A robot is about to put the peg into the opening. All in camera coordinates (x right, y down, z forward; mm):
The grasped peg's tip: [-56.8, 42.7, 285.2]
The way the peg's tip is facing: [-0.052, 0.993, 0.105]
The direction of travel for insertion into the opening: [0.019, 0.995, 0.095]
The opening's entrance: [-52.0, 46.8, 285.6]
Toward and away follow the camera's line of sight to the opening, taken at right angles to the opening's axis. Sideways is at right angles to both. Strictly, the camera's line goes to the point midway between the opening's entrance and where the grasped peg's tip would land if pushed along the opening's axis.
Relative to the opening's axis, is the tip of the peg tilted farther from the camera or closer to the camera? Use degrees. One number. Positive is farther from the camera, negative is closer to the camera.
1
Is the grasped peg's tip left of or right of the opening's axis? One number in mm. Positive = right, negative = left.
-4.7
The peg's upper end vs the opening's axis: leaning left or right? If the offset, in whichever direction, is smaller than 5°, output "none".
none
